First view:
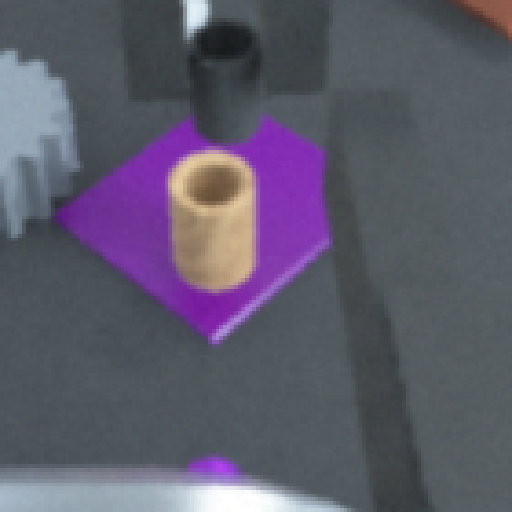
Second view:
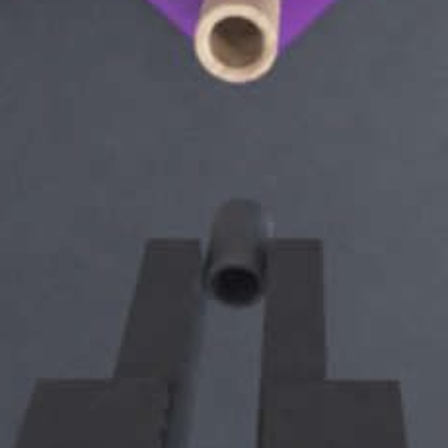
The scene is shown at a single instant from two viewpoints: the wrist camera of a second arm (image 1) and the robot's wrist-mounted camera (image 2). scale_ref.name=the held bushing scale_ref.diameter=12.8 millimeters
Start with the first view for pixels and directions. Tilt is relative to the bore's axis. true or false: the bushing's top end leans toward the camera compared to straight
true
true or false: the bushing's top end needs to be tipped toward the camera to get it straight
false
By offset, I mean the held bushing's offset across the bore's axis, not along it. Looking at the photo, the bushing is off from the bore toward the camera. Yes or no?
Yes
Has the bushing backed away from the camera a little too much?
No
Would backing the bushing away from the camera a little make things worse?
No
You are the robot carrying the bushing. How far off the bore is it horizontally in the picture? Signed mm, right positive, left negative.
+3 mm
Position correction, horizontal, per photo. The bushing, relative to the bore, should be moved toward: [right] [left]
Left
